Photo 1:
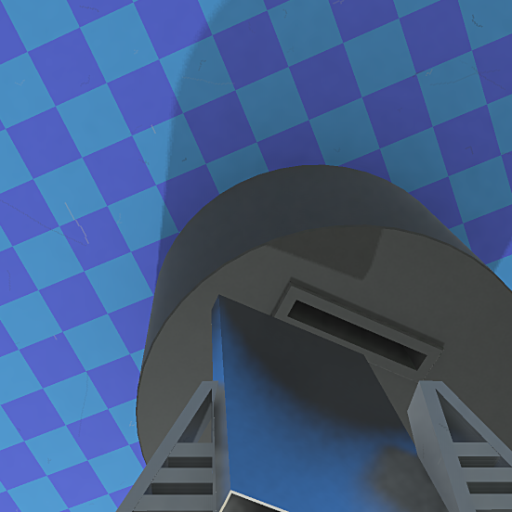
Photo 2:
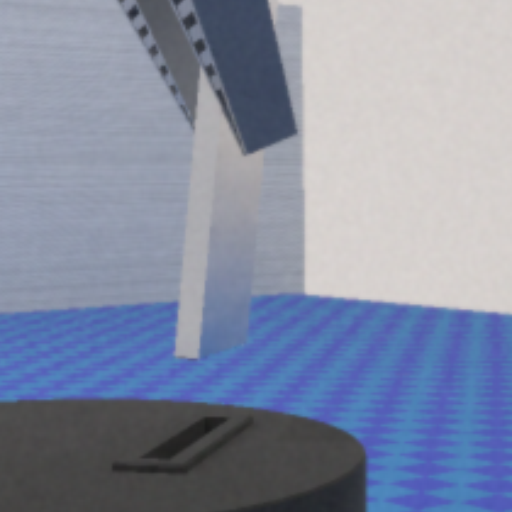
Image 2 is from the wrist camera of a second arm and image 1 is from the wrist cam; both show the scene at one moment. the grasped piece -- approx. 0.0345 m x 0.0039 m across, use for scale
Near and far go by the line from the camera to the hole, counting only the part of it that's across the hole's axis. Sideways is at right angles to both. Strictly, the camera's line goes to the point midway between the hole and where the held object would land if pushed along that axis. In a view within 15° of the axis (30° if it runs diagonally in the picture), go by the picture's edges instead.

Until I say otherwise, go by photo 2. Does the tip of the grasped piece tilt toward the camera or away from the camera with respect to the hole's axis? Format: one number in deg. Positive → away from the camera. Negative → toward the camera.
-1
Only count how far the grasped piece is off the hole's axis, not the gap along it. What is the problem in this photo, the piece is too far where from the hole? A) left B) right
B
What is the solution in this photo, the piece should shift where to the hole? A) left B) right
A
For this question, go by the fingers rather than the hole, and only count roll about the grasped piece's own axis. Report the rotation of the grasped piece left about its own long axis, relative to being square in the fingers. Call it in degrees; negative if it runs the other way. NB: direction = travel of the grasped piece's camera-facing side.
23
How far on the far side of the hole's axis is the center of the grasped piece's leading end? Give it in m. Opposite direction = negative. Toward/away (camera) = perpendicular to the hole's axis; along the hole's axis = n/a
0.019
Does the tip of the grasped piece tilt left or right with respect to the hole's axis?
left
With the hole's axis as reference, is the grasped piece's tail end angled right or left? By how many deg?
right, 6°
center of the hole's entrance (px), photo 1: (358, 336)
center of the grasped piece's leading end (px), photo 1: (288, 332)
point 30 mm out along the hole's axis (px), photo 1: (392, 411)
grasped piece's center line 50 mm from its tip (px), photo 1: (332, 469)
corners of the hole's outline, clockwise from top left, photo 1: (296, 299), (427, 355), (417, 370), (286, 316)
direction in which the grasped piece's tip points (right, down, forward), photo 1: [-0.02, -0.25, 0.97]
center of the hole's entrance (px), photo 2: (188, 436)
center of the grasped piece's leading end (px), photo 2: (213, 350)
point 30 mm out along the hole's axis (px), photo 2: (185, 243)
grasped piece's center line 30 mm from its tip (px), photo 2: (229, 173)
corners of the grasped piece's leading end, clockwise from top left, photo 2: (174, 357), (225, 341), (246, 343), (198, 360)
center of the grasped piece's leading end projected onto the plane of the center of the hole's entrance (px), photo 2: (214, 415)
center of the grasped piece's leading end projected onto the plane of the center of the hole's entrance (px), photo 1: (282, 309)
